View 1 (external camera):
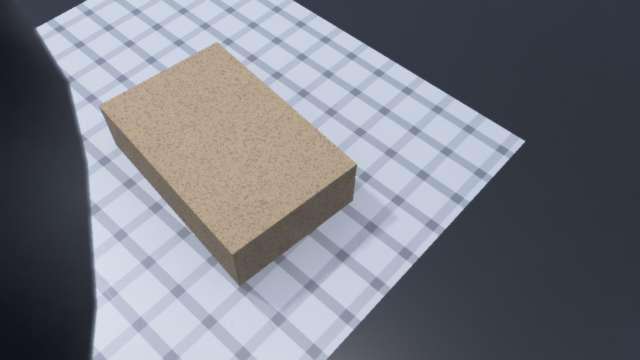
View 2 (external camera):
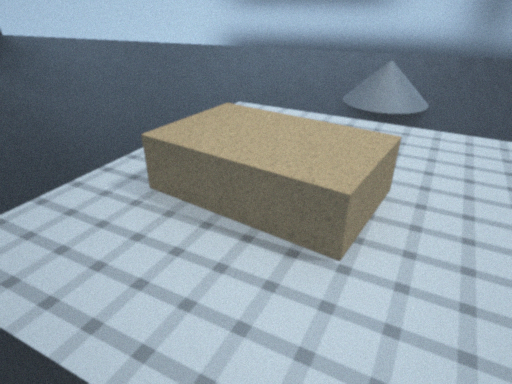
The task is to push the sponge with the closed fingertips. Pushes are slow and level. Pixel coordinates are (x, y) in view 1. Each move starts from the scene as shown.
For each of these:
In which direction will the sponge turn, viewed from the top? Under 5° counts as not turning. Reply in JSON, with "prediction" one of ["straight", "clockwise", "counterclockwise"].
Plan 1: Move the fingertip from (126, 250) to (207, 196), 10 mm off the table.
{"prediction": "counterclockwise"}
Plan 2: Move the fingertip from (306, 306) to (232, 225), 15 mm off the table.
{"prediction": "clockwise"}
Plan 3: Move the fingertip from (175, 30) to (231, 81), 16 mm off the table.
{"prediction": "clockwise"}
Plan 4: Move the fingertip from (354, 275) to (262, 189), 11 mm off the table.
{"prediction": "straight"}
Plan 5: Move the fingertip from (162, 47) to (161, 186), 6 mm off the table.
{"prediction": "counterclockwise"}
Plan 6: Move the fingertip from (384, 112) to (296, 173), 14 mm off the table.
{"prediction": "clockwise"}
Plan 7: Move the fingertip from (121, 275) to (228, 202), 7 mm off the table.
{"prediction": "counterclockwise"}
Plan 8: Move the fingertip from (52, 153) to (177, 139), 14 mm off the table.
{"prediction": "clockwise"}
